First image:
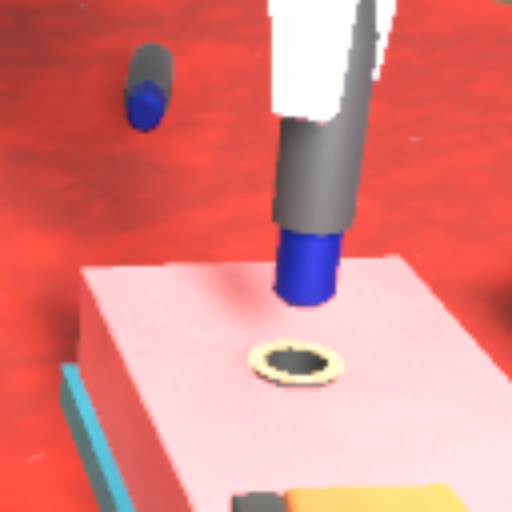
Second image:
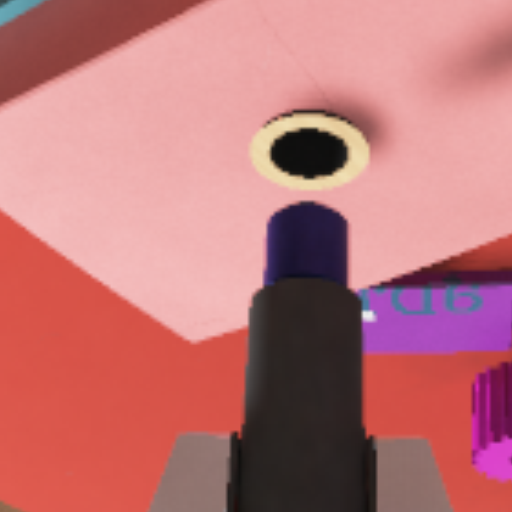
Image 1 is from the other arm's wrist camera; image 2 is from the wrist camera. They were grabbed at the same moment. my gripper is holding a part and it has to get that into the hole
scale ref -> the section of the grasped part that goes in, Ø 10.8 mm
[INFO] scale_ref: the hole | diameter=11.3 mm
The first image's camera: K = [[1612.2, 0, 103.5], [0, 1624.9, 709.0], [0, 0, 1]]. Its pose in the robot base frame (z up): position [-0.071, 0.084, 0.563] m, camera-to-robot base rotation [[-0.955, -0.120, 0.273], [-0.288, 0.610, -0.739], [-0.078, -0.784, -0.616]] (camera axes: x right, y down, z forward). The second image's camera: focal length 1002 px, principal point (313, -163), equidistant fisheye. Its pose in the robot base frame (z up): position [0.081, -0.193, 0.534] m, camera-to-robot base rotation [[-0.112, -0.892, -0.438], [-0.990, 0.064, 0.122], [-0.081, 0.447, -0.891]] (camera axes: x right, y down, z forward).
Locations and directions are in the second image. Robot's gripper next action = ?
It's lined up and straight, so push it straight in.

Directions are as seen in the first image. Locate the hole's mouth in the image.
(296, 361)

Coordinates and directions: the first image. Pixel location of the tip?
(303, 299)

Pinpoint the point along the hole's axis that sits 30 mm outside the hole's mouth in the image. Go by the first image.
(316, 191)

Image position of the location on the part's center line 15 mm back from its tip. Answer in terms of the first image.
(313, 213)

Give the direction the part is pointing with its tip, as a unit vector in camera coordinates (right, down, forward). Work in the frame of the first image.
[-0.04, 0.80, 0.60]

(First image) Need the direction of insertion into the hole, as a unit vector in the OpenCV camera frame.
[-0.04, 0.80, 0.60]

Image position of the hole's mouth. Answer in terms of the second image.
(309, 153)

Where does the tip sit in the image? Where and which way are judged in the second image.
(308, 217)

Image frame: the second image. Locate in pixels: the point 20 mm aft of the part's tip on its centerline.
(305, 347)

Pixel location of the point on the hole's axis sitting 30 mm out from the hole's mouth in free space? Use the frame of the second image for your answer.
(305, 339)

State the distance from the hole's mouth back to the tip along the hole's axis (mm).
11

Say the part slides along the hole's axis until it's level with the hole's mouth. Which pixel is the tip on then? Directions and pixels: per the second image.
(309, 153)

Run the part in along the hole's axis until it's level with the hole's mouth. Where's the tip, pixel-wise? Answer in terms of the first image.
(295, 361)
